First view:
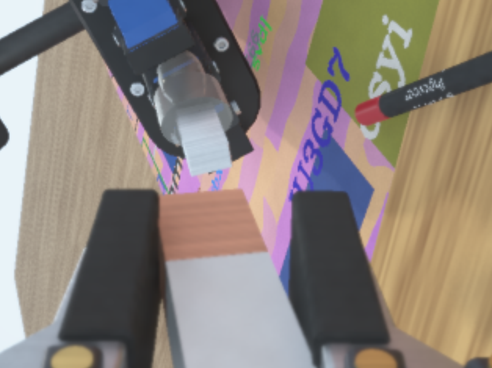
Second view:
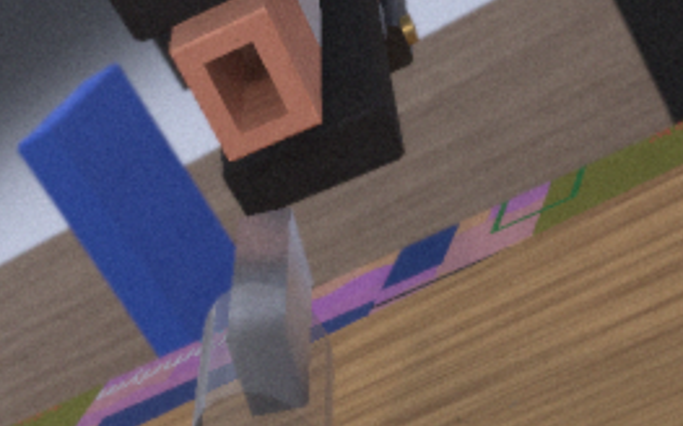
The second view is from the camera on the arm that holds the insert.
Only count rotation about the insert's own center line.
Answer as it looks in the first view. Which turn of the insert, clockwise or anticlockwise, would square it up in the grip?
anticlockwise
